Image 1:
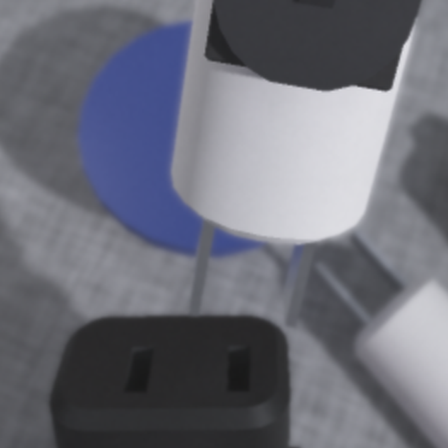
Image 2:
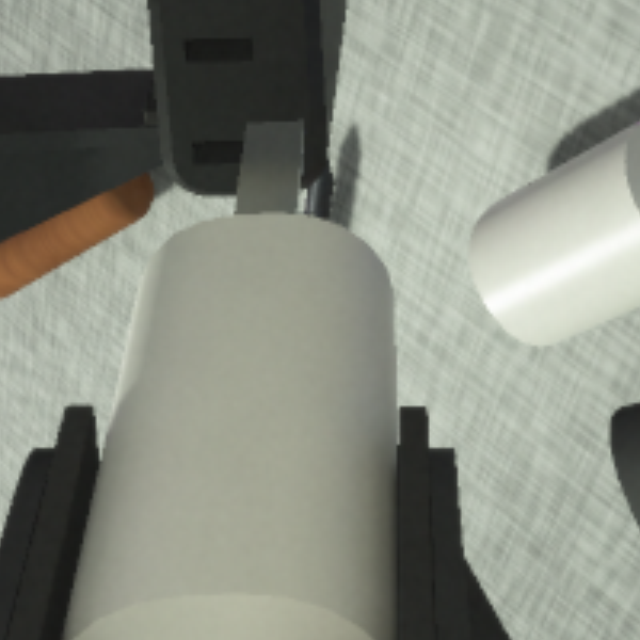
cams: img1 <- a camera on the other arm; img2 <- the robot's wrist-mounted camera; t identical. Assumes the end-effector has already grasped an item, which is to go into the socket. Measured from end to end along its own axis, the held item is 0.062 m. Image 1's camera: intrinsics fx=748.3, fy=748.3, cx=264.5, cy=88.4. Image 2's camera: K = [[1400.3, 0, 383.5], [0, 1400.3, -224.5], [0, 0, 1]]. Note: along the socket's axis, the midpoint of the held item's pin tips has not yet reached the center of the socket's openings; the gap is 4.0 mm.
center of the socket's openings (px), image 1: [189, 368]
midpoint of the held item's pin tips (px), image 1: [241, 307]
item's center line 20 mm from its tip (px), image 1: [267, 180]
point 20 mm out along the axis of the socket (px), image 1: [182, 240]
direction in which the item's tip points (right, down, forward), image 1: [-0.17, 0.90, 0.40]
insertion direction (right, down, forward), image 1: [0.00, 0.91, 0.42]
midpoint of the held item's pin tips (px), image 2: [281, 171]
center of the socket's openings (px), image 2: [222, 101]
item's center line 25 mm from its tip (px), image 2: [263, 343]
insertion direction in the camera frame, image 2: [0.03, -0.24, 0.97]
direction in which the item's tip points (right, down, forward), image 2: [0.00, -0.40, 0.92]
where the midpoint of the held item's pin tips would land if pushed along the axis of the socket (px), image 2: [284, 153]
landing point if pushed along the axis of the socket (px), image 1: [242, 330]

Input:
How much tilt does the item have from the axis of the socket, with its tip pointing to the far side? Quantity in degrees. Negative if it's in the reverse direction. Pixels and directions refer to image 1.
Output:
0

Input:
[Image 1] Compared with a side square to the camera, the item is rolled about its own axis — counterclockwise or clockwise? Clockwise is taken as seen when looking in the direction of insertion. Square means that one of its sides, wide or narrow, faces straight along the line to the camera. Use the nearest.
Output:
counterclockwise

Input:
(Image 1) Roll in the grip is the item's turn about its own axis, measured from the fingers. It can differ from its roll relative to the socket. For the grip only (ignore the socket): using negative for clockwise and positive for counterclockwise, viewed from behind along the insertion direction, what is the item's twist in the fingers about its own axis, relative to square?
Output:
4°

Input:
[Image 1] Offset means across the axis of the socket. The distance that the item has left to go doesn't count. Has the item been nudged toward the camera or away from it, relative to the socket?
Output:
Away from it

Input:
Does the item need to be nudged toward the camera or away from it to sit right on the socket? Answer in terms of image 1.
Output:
Toward it

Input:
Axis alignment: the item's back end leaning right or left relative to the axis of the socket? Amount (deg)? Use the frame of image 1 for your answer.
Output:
10° right

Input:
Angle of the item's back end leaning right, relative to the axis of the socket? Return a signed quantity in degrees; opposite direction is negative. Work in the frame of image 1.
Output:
10

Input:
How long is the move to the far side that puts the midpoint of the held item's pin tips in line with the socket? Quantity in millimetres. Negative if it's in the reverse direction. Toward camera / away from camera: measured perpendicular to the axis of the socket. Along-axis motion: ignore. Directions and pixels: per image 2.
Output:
-4.6

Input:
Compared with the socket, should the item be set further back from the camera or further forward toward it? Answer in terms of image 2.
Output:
Further forward
